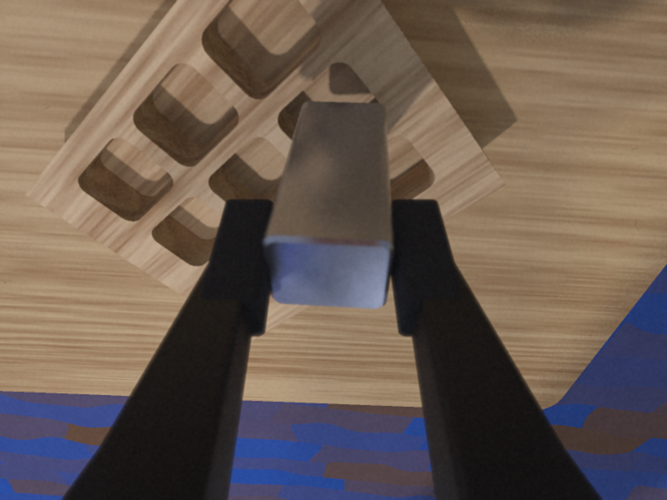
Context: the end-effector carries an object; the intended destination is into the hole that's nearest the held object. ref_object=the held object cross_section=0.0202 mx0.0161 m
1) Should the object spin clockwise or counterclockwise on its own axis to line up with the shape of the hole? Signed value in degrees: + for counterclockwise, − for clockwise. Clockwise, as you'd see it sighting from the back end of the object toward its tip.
40.9
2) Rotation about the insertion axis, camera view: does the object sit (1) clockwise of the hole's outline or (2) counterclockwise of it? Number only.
1
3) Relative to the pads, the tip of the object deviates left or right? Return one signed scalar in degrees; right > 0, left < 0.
4.1
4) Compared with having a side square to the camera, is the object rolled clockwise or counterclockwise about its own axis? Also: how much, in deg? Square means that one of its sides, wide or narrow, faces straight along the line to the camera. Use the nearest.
4.7 degrees counterclockwise
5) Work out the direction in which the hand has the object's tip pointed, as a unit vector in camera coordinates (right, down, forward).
[0.07, -0.69, 0.72]
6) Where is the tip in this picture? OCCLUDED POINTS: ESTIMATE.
[343, 132]
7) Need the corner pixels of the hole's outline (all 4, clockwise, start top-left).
[271, 119], [341, 54], [390, 117], [321, 171]
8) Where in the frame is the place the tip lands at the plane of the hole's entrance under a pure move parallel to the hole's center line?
[342, 120]
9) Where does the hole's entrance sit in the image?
[330, 118]
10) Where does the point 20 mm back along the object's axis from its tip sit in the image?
[338, 177]
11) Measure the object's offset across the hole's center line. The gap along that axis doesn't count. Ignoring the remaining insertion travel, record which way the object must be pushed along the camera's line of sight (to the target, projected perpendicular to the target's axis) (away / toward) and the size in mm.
Toward, 1 mm
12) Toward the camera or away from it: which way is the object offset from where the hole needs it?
Away
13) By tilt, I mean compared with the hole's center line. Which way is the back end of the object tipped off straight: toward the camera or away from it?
The back end is tipped away from the camera.
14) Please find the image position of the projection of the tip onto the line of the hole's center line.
[330, 129]
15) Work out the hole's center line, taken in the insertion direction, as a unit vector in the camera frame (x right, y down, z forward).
[0.00, -0.63, 0.78]
